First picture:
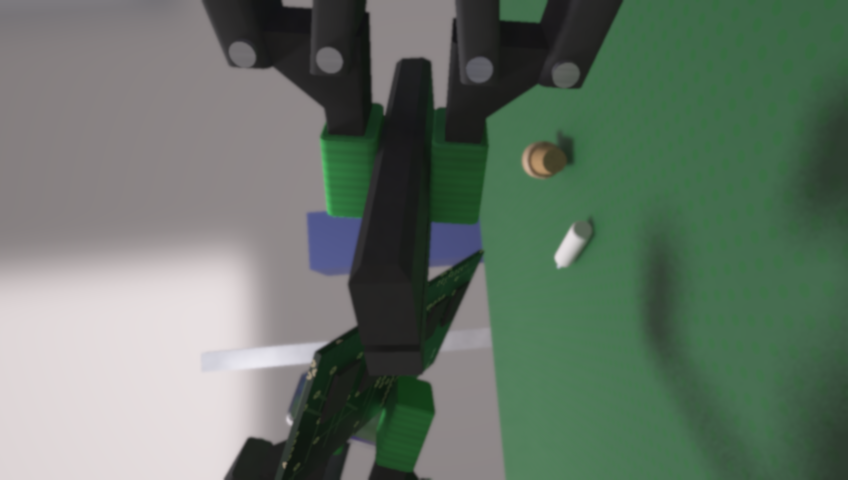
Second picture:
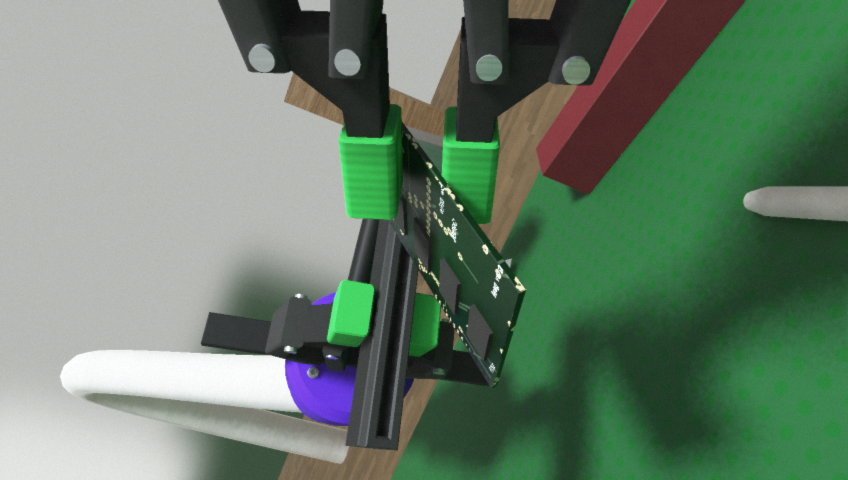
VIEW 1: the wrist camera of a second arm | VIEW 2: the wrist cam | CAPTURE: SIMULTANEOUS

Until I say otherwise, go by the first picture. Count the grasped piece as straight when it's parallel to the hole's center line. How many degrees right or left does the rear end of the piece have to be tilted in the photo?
24° right.

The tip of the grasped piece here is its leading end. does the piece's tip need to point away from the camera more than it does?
no

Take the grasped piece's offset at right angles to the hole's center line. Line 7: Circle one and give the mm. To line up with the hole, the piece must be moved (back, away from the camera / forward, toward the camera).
Back, away from the camera, 5 mm

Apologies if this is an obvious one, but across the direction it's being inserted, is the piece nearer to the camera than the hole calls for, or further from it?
nearer

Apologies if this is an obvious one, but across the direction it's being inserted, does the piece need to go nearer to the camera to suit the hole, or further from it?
further
